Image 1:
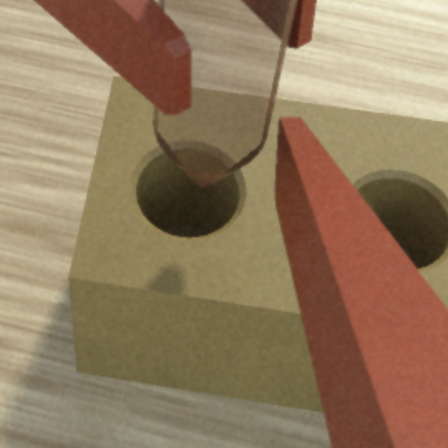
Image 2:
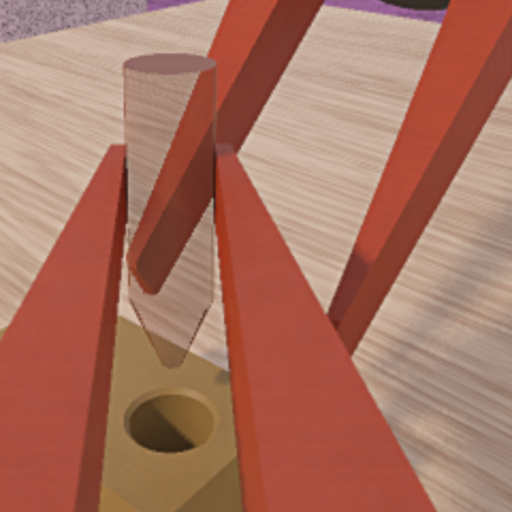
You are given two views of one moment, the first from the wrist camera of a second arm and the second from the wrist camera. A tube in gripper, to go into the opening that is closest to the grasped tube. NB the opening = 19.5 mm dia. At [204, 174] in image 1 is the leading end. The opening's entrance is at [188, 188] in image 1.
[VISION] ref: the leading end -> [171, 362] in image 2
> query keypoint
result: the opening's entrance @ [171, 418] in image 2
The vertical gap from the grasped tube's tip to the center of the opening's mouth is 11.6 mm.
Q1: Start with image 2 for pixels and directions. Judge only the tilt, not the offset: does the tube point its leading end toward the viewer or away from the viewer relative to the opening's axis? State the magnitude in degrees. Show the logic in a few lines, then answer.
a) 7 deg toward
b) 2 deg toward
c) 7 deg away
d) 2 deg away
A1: If it were straight, the tube would be seen about 54° from end-on
It's seen about 56° from end-on
Its top leans 56 - 54 = 2° away from the viewer, so its leading end points toward the viewer
So: b

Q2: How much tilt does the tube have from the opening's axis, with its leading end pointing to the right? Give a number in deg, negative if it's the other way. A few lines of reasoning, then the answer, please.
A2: Leading end at [171, 362]
50 mm back along its center line: [170, 155]
If it were straight, that would be at [164, 158]
The difference has a component of 5.6 px to the right
At about 4.83 px/mm, that's 5.6 / 4.83 = 1.2 mm
Its top leans asin(1.2 / 50) = 1° that way, so its leading end points to the left
So: -1

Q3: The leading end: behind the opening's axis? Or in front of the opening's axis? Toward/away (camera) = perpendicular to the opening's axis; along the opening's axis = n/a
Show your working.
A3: Image 2: leading end at [171, 362], opening at [171, 418]
Image 1: leading end at [204, 174], opening at [188, 188]
Let g be the gap along the axis, d the offset away from image 2's camera, and s the offset to the right in image 2
s ≈ 0.6 mm
In image 2 it looks 11.9 mm out along the axis: 0.77 g + 0.64 d = 11.9
In image 1 it looks 2.7 mm out along the axis: 0.52 g - 0.65 d - 0.55 s = 2.7
Solving: g = 11.6 mm, d = 4.6 mm
So: behind
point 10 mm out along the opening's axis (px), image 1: [190, 159]
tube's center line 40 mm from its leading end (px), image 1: [221, 38]
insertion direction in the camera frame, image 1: [-0.01, 0.59, 0.81]
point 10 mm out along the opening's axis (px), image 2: [169, 381]
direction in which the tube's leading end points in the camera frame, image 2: [0.01, 0.95, 0.30]
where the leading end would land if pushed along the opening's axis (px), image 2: [173, 404]
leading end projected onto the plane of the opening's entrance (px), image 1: [200, 208]

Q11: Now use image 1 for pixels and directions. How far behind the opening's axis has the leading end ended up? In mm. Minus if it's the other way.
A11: -3.9

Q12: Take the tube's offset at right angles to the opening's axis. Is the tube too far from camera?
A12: No
